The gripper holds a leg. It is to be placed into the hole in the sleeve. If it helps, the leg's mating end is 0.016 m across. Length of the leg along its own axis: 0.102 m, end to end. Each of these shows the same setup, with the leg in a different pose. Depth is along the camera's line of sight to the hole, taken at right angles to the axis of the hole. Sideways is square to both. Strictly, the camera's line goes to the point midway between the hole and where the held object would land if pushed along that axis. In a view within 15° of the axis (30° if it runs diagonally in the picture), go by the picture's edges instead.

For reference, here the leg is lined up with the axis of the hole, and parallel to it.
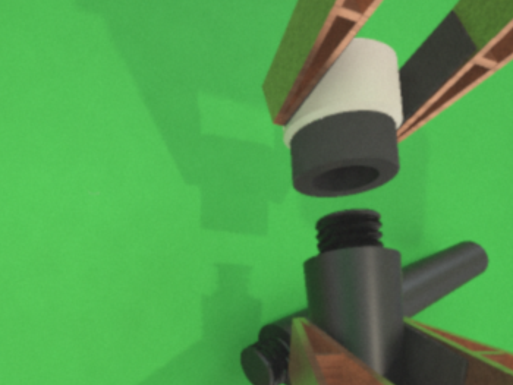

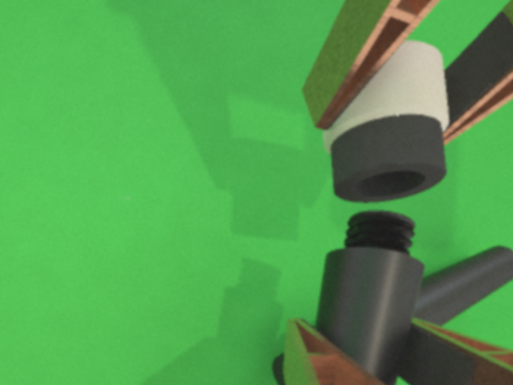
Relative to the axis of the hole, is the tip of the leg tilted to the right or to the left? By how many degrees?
14° right
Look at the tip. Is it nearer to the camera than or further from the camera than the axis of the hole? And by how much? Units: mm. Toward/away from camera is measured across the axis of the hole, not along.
1 mm further
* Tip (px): [381, 221]
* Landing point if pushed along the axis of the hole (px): [378, 187]
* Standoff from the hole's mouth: 9 mm

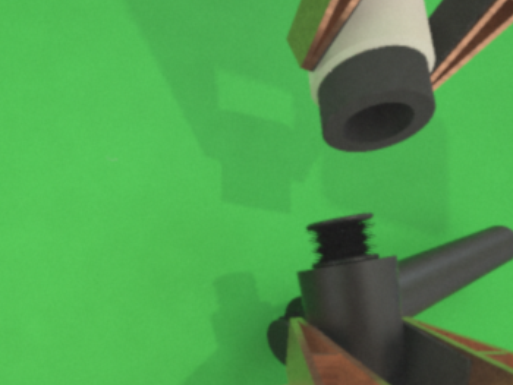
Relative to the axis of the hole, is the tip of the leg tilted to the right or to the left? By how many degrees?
0°
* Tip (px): [338, 219]
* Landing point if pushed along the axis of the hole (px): [328, 134]
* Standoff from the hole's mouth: 24 mm

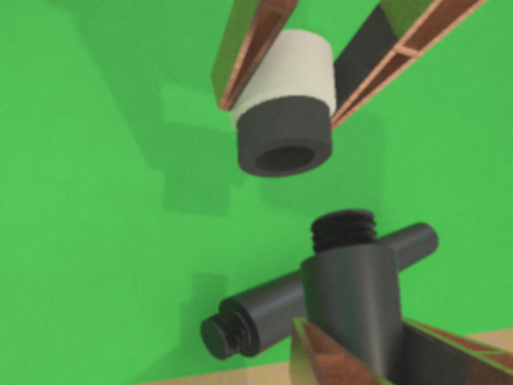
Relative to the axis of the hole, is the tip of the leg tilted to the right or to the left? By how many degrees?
2° left
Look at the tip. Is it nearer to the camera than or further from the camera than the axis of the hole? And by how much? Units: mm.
6 mm nearer
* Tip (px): [341, 219]
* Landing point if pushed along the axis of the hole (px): [336, 142]
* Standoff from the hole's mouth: 21 mm

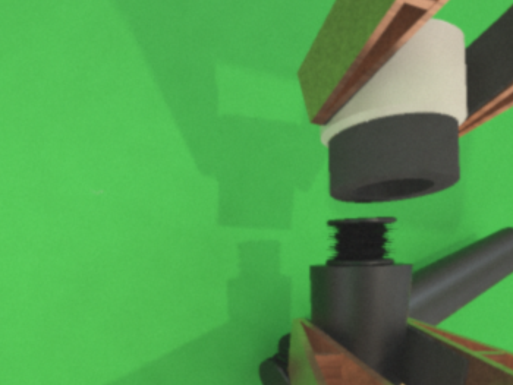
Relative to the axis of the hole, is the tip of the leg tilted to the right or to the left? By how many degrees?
3° right
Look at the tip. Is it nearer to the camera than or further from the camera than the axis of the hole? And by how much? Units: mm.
8 mm further
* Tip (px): [360, 218]
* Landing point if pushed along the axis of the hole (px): [360, 201]
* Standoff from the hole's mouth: 4 mm
